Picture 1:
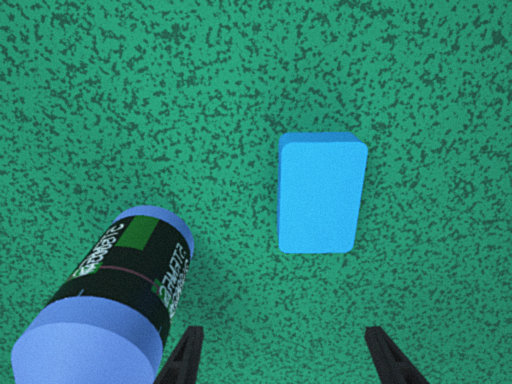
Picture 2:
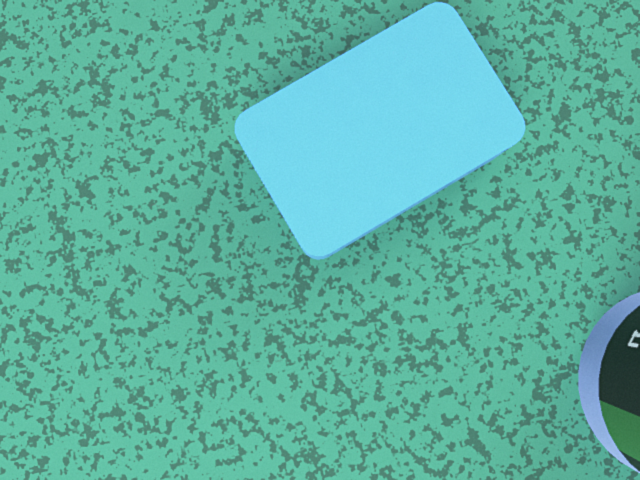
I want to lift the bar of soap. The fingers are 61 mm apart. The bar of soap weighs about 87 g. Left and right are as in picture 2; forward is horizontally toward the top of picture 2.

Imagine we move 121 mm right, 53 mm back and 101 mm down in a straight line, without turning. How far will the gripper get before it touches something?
About 46 mm
